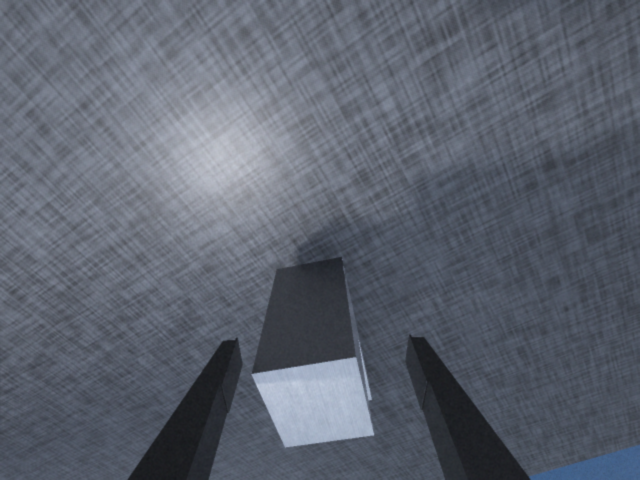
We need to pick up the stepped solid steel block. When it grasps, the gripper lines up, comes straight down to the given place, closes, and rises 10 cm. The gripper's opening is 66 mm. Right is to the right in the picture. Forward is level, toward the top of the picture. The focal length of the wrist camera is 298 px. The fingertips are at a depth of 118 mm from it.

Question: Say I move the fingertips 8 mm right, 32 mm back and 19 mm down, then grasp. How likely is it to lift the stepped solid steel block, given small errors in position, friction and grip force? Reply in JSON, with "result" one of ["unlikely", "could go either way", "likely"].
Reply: {"result": "likely"}
